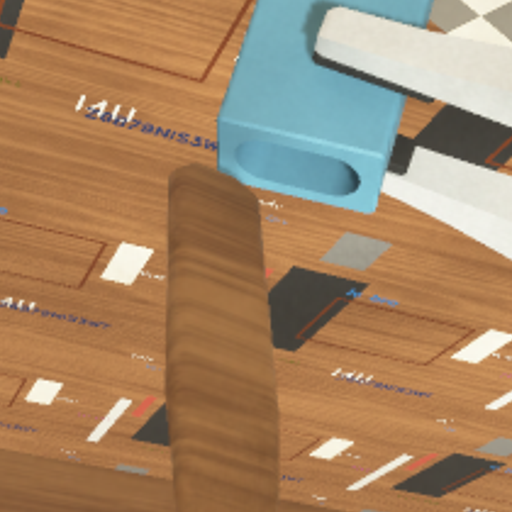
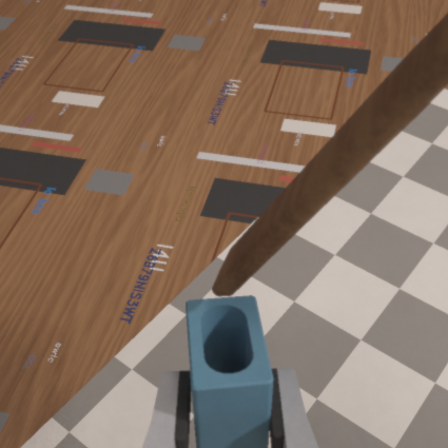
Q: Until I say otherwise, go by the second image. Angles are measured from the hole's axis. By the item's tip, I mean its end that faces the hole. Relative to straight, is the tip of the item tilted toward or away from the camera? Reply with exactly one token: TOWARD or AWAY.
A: AWAY
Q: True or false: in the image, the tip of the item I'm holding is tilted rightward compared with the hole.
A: False
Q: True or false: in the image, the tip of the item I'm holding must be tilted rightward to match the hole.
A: True
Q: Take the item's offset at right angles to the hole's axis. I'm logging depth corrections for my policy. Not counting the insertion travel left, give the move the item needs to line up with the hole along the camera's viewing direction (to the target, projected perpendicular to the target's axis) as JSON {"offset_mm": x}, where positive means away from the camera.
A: {"offset_mm": -10.0}
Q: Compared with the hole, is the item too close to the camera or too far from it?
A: Too far
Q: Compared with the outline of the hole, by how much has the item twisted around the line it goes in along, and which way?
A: Clockwise, 21°.
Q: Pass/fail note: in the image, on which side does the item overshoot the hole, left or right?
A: Left
